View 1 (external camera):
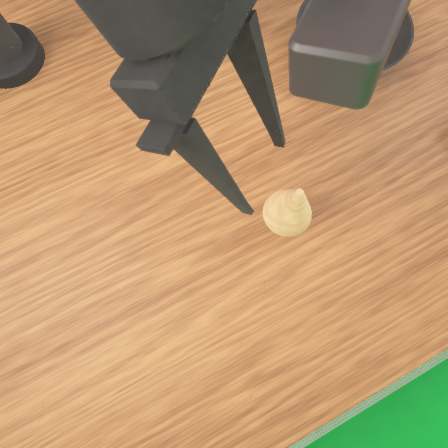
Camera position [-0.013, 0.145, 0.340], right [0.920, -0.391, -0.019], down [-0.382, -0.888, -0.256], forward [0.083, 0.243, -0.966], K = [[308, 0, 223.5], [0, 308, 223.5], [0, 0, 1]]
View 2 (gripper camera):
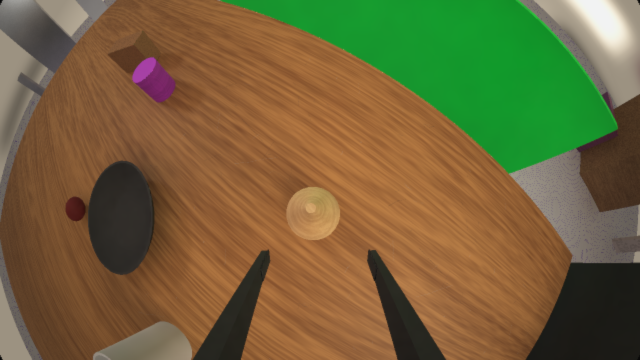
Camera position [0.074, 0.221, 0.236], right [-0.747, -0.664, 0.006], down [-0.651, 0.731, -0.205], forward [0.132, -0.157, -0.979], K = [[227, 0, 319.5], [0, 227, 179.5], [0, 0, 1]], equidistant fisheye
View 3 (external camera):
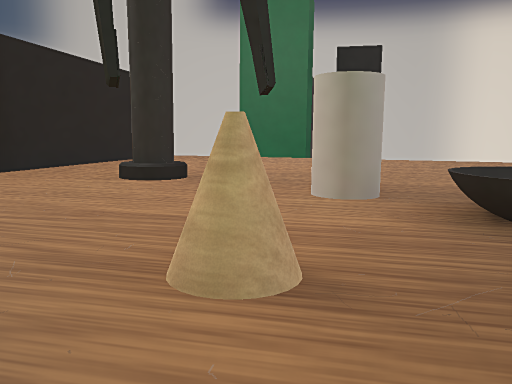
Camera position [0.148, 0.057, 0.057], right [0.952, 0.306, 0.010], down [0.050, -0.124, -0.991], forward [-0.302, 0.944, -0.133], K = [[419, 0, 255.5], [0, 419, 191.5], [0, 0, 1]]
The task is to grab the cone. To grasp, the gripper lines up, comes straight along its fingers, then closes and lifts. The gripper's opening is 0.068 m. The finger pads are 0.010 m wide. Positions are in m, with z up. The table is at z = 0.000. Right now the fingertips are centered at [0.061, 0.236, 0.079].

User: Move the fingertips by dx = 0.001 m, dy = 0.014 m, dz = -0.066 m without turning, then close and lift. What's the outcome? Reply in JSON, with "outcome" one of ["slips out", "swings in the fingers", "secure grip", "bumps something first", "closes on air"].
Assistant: {"outcome": "closes on air"}

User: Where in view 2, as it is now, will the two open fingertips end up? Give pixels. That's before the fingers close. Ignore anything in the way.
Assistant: [274, 256] and [343, 257]

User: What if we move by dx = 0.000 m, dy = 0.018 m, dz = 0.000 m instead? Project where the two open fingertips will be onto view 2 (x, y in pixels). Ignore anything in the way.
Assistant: [253, 273] and [350, 275]

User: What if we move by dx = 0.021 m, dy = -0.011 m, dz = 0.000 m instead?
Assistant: [259, 223] and [356, 223]

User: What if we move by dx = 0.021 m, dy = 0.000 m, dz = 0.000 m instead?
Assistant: [248, 234] and [345, 235]

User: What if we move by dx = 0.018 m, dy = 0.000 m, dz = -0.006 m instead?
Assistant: [254, 237] and [347, 238]

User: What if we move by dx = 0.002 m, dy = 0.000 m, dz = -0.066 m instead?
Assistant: [282, 245] and [351, 245]

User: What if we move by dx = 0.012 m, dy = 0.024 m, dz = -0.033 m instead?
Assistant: [249, 260] and [329, 262]

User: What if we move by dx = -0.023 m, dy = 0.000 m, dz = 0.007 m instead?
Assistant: [293, 280] and [394, 276]
